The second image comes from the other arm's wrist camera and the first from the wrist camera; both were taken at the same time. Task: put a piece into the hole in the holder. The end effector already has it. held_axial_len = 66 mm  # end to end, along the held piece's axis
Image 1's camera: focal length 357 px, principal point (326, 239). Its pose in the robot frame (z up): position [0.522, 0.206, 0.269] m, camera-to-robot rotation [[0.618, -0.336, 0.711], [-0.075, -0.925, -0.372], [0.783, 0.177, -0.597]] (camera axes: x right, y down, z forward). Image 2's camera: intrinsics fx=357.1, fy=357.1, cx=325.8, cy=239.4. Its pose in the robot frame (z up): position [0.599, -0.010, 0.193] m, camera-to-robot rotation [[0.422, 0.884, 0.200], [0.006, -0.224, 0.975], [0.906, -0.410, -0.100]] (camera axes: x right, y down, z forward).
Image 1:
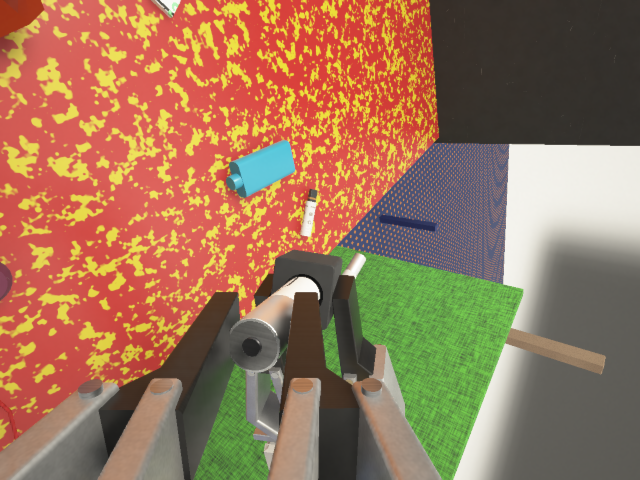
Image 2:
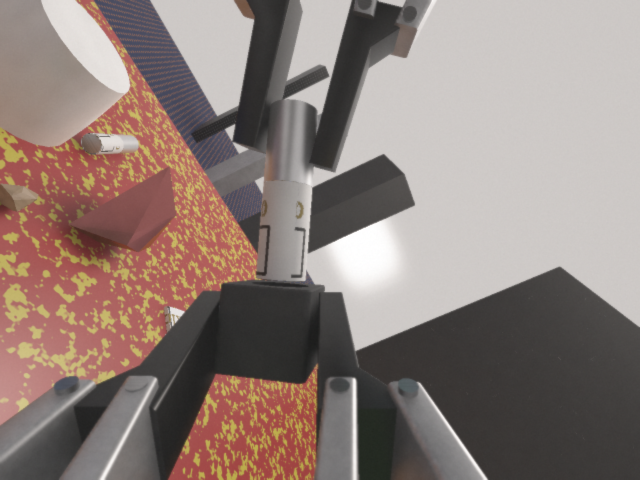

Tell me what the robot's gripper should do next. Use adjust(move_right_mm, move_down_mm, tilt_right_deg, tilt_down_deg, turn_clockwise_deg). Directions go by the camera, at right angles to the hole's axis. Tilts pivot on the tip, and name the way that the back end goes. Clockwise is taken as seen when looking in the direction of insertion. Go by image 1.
adjust(0.0, 0.3, 0, 0, 0)
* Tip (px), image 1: (301, 294)
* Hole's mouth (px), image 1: (302, 294)
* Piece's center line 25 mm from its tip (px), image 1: (287, 309)
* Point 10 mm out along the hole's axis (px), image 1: (297, 300)
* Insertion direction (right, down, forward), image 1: [0.17, -0.10, 0.98]
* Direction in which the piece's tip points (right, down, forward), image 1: [0.17, -0.10, 0.98]
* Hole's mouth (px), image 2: (280, 284)
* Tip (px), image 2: (280, 280)
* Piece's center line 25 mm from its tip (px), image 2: (285, 213)
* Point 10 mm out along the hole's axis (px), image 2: (282, 257)
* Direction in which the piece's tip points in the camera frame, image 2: [-0.07, 1.00, -0.06]
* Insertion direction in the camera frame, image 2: [-0.07, 1.00, -0.06]
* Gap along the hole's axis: 1.6 mm
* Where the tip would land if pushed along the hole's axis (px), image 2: (280, 284)
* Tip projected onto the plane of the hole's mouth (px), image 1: (302, 294)
